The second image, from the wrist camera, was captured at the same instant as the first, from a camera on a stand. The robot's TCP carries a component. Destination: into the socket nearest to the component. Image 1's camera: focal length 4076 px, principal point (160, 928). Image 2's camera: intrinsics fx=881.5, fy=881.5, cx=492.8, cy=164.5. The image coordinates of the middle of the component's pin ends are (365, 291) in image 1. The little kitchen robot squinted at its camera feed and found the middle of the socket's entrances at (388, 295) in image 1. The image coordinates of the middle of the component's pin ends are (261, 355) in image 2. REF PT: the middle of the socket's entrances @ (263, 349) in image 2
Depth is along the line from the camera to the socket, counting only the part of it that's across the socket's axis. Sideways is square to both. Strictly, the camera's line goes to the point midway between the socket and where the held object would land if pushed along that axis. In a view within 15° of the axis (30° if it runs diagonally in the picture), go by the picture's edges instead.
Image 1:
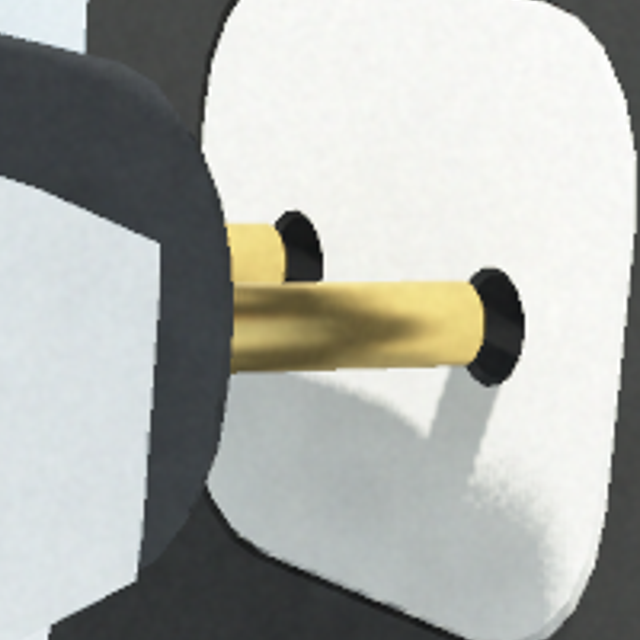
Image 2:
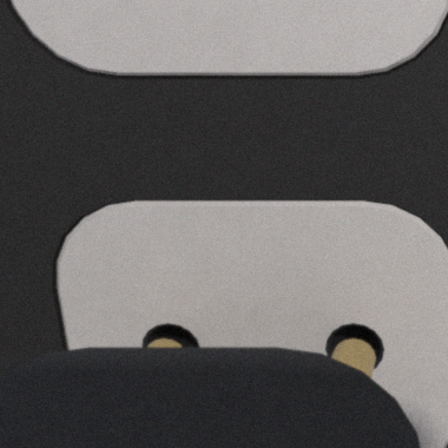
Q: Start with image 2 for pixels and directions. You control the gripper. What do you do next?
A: It's lined up and straight, so push it straight in.
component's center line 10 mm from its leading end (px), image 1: (201, 294)
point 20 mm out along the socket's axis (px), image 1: (54, 302)
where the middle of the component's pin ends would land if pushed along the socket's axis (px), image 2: (265, 347)
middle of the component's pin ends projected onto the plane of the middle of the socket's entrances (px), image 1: (391, 290)
